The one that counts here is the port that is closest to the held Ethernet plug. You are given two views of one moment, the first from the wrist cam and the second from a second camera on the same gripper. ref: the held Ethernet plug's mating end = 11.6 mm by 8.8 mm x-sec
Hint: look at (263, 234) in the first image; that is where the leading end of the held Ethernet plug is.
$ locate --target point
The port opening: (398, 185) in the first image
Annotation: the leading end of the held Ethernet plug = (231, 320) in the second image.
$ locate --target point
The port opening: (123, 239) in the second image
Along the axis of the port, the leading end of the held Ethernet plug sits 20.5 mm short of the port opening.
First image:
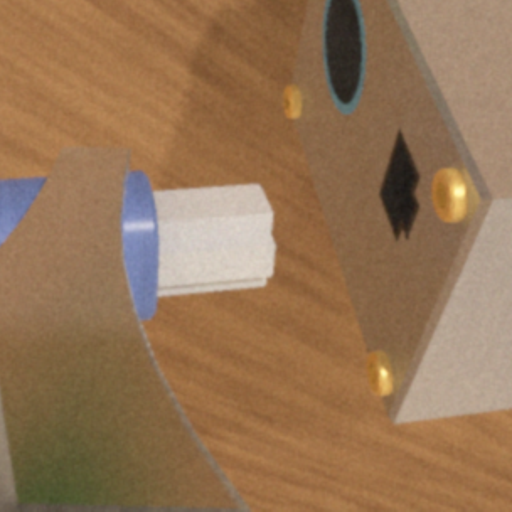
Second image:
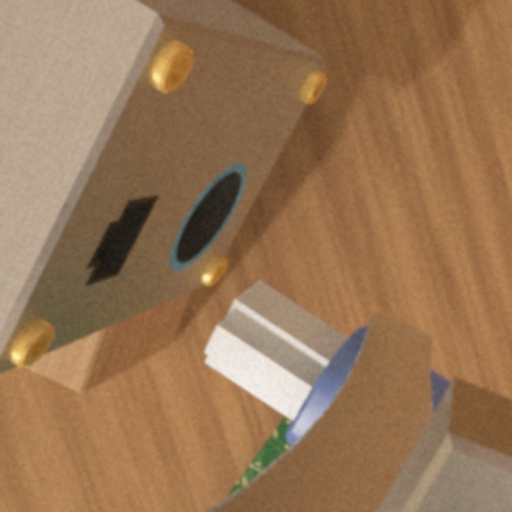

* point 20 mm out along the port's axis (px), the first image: (258, 196)
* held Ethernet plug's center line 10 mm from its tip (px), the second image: (293, 361)
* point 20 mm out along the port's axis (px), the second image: (243, 312)
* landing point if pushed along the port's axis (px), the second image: (102, 241)
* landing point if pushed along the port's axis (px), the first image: (410, 222)

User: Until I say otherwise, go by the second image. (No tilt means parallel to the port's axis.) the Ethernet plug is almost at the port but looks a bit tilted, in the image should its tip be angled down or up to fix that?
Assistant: its tip should be angled down.

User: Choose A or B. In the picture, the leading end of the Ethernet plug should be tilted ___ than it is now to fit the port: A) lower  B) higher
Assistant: A

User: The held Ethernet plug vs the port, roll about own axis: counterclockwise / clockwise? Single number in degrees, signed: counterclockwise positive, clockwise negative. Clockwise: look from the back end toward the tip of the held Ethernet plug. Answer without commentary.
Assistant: 15.6

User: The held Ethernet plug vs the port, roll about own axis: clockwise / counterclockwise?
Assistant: counterclockwise

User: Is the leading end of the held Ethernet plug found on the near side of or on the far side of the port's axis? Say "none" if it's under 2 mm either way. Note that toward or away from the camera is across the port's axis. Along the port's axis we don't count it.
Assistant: near side

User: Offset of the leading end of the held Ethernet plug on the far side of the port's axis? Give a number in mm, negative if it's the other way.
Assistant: -5.8
